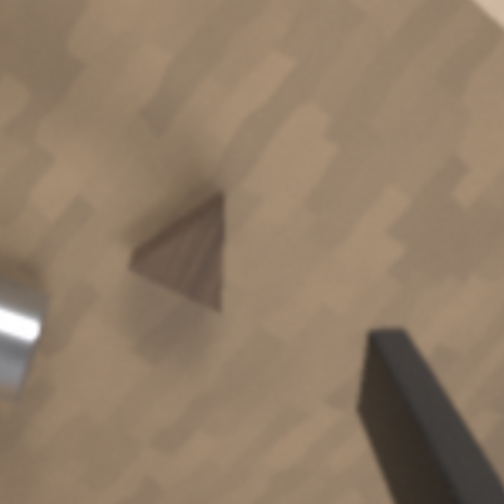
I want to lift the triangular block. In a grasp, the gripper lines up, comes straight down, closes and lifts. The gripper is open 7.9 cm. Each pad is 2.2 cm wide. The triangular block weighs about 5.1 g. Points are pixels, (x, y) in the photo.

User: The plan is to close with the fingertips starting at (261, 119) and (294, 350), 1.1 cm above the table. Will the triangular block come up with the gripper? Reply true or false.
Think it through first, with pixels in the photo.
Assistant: Way in: clear.
Between the pads: nothing. They close 0.4 cm to the side of it.
Answer: false
